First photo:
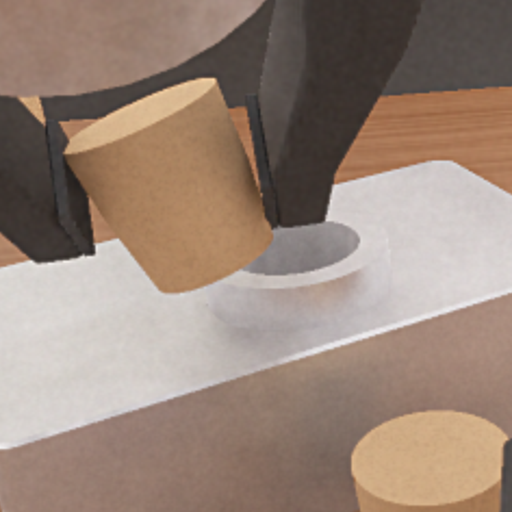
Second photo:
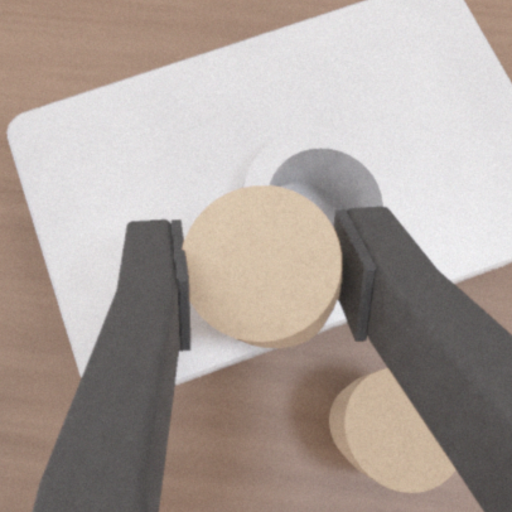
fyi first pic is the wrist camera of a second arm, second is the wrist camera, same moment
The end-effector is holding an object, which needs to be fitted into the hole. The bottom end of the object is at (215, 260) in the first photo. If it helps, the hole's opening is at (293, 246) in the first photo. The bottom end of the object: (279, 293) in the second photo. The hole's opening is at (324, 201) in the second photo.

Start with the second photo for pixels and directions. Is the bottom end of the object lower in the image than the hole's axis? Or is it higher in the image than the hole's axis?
lower
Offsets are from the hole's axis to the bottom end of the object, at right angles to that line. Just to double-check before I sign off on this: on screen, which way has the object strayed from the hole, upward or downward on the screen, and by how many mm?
Downward, 25 mm
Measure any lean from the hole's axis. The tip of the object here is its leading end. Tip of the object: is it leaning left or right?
Right.
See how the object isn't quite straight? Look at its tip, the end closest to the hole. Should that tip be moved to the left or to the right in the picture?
Left
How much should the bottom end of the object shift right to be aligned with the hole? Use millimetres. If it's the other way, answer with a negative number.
+15
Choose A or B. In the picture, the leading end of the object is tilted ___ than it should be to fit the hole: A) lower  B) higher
A
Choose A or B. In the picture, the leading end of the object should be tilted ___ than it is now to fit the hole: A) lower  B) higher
B
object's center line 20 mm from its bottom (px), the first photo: (168, 170)
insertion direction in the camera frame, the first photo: [0.07, 0.85, 0.52]
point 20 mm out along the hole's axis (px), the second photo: (344, 178)
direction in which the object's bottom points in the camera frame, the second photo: [0.31, 0.35, 0.88]
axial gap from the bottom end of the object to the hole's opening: 10 mm
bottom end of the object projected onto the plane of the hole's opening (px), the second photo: (272, 299)
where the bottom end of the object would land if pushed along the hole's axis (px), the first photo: (224, 304)
